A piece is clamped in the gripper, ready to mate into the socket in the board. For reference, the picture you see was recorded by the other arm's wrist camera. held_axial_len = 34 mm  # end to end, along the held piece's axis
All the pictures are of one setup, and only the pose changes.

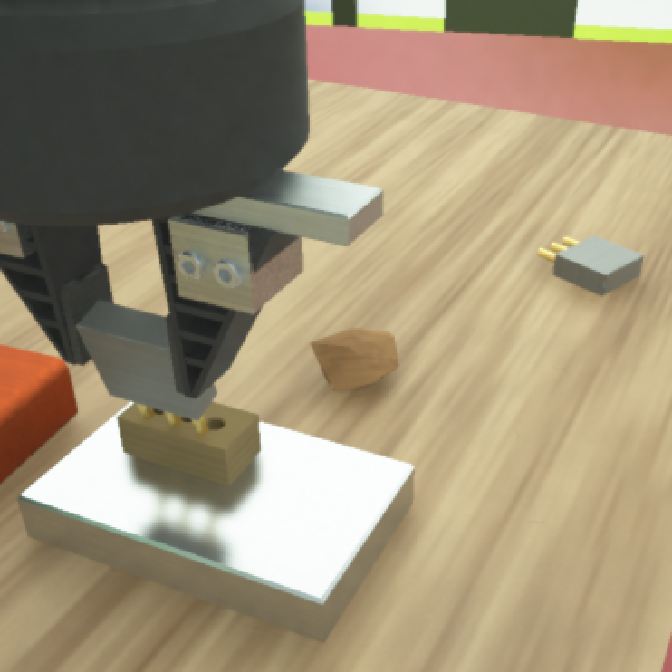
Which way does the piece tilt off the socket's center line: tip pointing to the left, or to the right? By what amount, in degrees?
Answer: right, 10°
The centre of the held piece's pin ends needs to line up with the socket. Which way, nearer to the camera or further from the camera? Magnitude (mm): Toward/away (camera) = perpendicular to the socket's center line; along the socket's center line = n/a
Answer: further, 3.8 mm
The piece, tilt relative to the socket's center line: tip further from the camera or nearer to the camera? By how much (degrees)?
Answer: further, 12°
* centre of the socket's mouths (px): (187, 415)

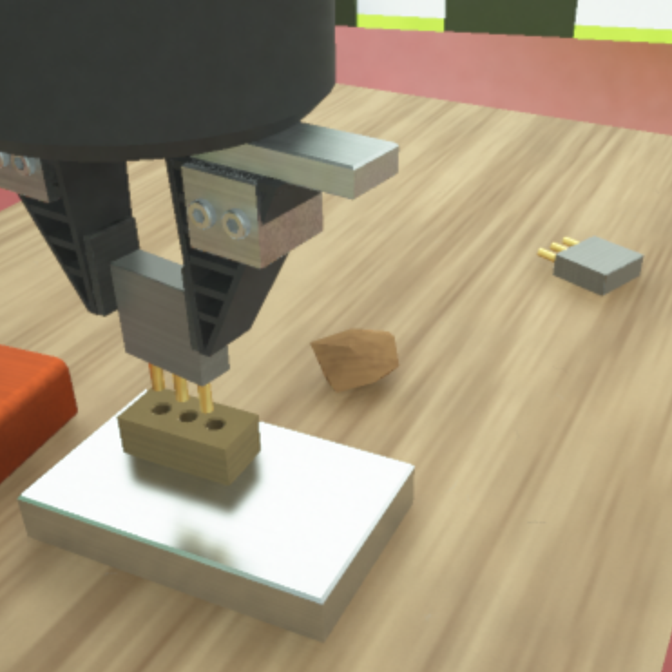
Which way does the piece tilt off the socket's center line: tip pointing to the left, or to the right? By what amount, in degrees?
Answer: 0°
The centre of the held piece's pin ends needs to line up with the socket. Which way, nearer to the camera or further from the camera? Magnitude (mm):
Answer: further, 6.3 mm
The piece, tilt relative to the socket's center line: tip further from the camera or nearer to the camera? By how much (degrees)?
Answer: 0°
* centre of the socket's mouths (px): (187, 415)
